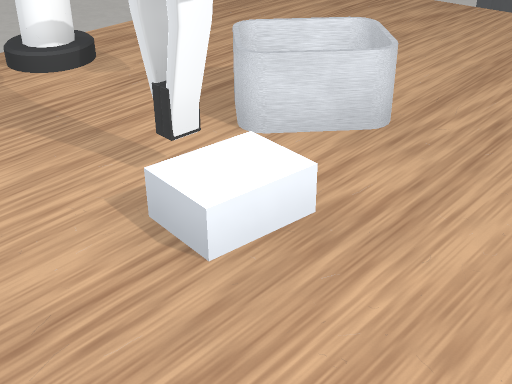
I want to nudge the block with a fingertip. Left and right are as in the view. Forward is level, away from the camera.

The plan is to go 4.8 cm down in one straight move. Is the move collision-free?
No
